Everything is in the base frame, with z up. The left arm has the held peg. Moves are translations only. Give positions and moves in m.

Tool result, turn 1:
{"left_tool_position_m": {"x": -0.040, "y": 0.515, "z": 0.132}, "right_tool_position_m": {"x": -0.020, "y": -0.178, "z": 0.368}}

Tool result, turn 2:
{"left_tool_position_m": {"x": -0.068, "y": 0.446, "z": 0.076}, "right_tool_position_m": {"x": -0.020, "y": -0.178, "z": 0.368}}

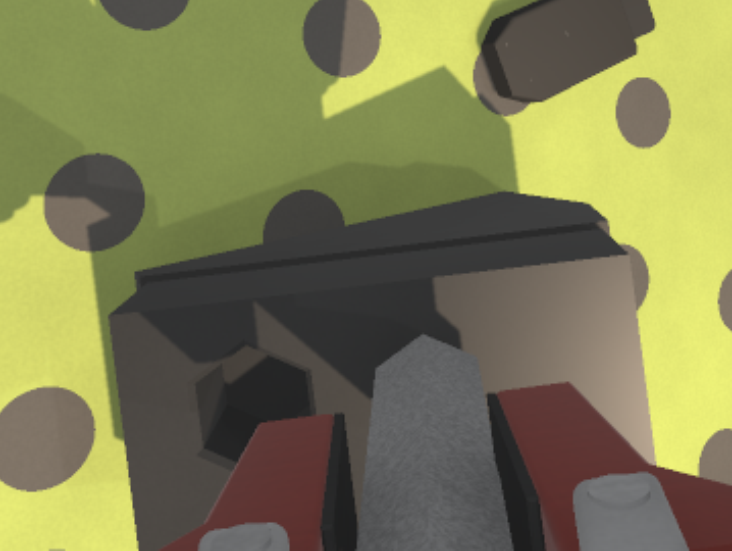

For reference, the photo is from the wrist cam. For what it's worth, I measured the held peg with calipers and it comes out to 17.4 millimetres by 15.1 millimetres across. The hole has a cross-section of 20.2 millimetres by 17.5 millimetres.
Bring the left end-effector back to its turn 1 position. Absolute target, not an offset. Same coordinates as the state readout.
{"x": -0.040, "y": 0.515, "z": 0.132}
